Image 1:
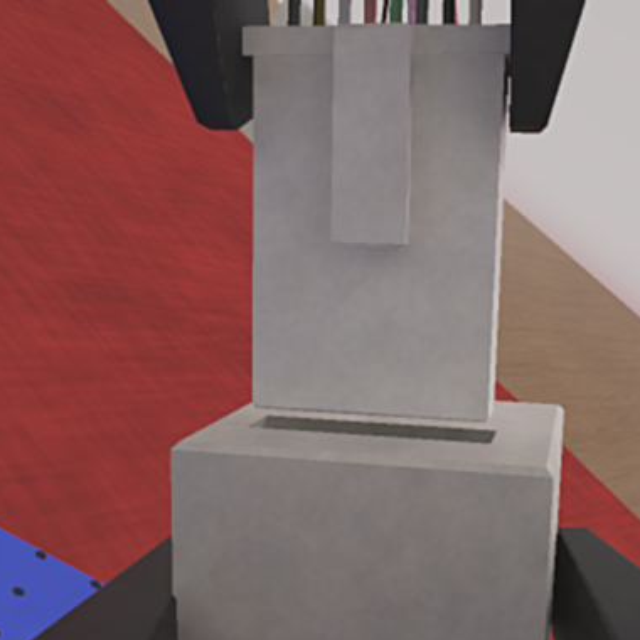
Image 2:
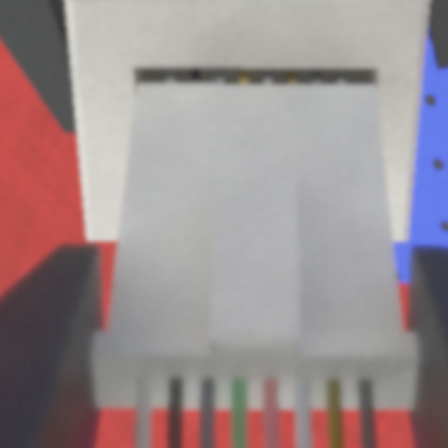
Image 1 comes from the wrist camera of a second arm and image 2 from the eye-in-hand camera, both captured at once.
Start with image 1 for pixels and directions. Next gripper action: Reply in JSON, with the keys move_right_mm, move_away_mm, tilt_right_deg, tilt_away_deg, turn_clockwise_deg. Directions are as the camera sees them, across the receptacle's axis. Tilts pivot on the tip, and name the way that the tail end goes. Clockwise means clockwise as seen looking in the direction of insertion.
{"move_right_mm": 0.0, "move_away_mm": 0.0, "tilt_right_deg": 0, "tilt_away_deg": 0, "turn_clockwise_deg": 0}
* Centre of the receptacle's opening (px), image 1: (373, 428)
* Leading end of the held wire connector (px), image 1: (373, 411)
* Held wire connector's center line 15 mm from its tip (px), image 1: (378, 223)
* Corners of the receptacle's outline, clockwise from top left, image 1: (247, 427), (267, 415), (497, 430), (491, 443)
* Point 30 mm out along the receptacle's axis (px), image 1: (382, 42)
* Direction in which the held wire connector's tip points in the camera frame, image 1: [-0.03, 0.98, 0.19]
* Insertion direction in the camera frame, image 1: [-0.03, 0.98, 0.19]
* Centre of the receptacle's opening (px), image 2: (256, 93)
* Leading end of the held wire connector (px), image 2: (256, 104)
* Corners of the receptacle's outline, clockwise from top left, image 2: (133, 67), (379, 68), (375, 119), (136, 118)
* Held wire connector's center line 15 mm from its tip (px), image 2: (255, 230)
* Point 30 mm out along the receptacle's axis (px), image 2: (255, 373)
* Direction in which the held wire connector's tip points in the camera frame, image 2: [0.00, -0.59, 0.81]
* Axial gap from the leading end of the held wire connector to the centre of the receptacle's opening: 1.5 mm
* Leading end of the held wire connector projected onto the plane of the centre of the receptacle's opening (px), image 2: (256, 93)
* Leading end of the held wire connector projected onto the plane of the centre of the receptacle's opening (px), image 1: (373, 428)
